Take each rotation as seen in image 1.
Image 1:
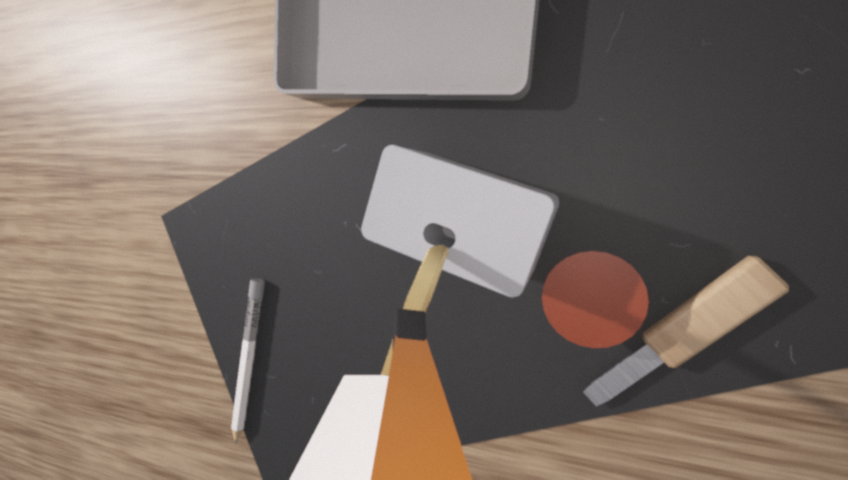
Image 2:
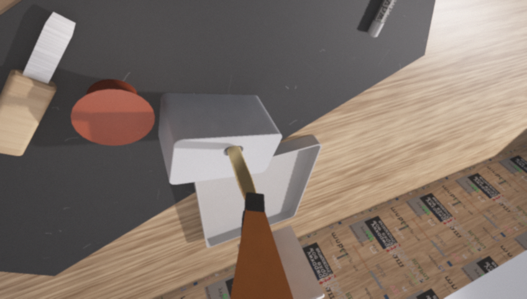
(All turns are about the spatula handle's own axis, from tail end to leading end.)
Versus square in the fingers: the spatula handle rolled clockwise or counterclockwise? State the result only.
Counterclockwise
